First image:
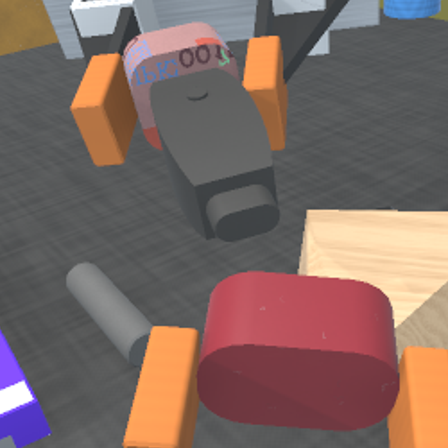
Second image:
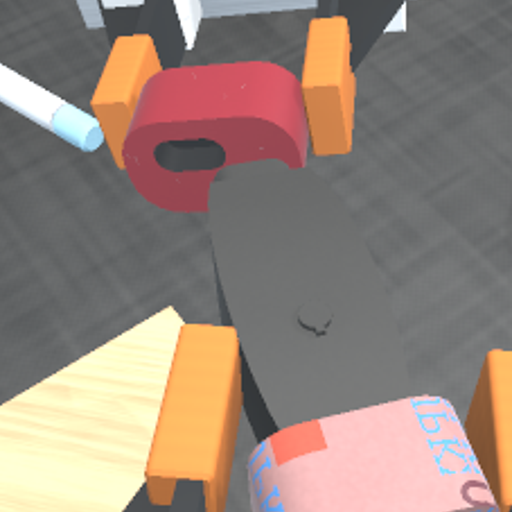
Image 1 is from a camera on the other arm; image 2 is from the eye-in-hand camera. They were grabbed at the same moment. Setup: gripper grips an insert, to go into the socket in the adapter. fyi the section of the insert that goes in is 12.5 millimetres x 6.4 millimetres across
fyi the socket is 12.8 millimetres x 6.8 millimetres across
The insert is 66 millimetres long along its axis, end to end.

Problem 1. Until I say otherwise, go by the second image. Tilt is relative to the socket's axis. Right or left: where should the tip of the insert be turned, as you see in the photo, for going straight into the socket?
right

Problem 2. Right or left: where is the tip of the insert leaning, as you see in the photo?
left

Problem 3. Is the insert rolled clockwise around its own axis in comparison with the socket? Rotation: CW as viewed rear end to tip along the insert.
yes

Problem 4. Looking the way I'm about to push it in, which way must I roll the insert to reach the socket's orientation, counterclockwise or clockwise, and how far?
Counterclockwise, 10°.

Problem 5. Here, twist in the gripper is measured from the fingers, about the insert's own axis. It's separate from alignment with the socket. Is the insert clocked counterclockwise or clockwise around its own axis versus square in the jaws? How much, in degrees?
counterclockwise, 2°

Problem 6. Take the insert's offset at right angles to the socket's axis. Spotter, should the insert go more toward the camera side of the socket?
No

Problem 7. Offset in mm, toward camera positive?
11.0 mm

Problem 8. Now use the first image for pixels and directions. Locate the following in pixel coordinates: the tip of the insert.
x=247, y=223

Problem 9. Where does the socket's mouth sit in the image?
x=321, y=308

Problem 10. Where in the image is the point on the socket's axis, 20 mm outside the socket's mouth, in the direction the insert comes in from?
x=322, y=235

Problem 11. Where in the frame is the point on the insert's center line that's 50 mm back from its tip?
x=191, y=104

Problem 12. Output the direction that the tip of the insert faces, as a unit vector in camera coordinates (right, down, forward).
[0.30, 0.67, -0.68]

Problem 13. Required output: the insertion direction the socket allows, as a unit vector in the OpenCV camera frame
[-0.04, 0.74, -0.67]

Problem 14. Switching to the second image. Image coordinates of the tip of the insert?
x=251, y=177

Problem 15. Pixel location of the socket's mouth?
x=189, y=155

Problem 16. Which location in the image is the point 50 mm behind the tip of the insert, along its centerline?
x=344, y=446

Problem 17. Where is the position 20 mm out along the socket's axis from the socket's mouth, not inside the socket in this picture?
x=168, y=236

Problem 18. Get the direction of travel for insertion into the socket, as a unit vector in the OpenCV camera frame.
[0.05, -0.78, 0.62]

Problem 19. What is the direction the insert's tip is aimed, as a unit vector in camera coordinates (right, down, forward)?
[-0.29, -0.77, 0.57]

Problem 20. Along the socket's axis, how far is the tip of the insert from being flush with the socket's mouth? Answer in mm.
14.0 mm

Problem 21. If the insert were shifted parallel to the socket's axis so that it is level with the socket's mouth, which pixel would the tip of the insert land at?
x=261, y=121

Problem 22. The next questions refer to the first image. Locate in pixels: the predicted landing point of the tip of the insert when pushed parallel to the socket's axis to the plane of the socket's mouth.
x=241, y=276
